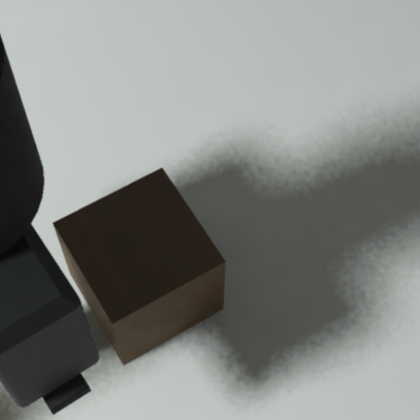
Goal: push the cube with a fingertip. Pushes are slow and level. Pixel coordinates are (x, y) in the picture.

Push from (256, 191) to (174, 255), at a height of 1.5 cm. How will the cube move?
It slides along with almost no turn.
